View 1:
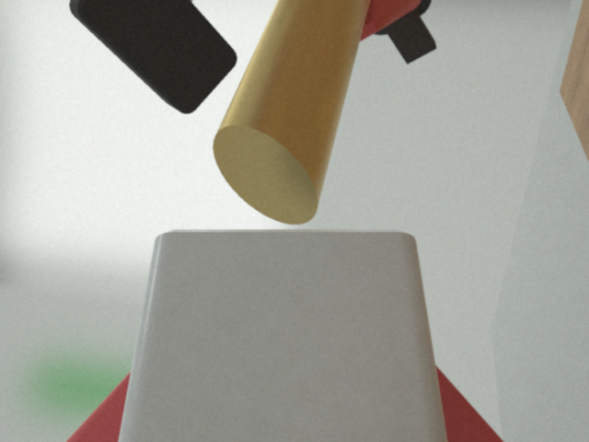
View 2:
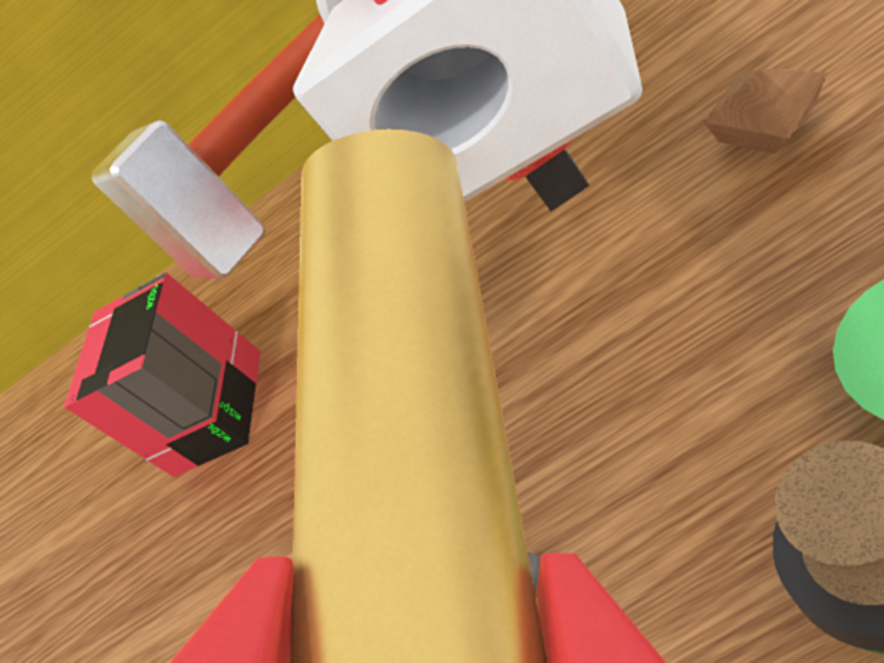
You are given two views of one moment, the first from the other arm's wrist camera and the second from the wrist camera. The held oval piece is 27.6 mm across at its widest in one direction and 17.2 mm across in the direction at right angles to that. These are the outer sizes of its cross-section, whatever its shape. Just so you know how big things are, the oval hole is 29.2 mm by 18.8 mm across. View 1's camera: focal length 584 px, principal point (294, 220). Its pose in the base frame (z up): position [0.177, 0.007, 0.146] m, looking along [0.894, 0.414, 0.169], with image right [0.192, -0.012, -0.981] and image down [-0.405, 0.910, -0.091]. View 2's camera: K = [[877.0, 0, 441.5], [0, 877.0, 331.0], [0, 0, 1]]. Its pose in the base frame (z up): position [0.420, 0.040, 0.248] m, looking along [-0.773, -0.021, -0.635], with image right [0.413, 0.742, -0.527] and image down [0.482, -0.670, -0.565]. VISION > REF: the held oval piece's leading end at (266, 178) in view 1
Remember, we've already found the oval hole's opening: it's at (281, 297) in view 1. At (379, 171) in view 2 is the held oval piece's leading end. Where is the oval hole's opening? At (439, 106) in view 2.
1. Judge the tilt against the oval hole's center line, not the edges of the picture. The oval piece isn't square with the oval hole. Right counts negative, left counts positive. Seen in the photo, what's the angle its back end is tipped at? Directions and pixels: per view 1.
-12°
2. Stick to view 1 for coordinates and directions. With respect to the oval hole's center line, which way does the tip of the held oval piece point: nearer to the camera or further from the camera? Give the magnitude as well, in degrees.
nearer, 3°
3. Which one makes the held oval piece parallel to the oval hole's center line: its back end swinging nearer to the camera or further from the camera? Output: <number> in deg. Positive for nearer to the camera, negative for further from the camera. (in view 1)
3
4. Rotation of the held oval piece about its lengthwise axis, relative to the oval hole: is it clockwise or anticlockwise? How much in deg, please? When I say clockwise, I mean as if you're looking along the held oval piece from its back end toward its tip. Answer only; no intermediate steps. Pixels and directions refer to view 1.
clockwise, 33°
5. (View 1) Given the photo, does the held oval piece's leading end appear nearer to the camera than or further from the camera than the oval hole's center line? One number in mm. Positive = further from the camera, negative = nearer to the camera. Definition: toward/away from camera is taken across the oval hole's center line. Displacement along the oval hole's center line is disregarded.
-9
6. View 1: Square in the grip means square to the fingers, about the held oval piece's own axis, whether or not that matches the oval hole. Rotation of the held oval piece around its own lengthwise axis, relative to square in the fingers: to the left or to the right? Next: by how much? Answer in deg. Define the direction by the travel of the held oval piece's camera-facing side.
right, 3°
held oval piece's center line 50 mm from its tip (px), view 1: (314, 41)
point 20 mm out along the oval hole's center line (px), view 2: (430, 155)
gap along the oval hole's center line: 22 mm
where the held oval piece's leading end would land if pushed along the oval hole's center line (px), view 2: (394, 117)
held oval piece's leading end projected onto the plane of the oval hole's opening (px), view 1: (262, 272)
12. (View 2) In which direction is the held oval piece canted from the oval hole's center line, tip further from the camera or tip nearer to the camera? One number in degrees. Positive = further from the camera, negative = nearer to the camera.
-5
